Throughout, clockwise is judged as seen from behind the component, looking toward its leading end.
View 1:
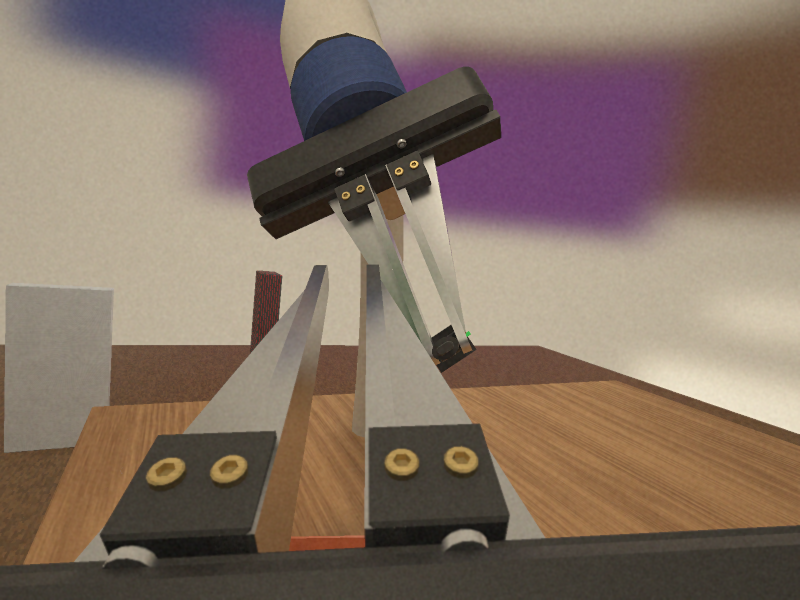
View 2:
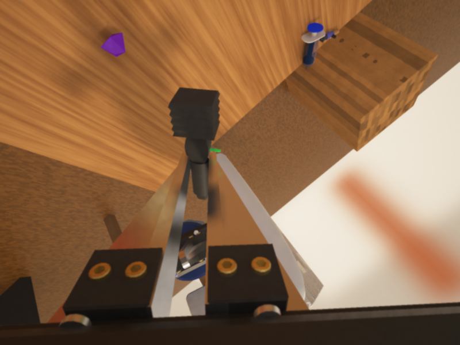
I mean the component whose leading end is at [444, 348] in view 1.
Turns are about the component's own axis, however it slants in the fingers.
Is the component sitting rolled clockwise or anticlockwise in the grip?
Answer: Clockwise

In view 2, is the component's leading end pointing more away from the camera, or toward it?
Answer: Away
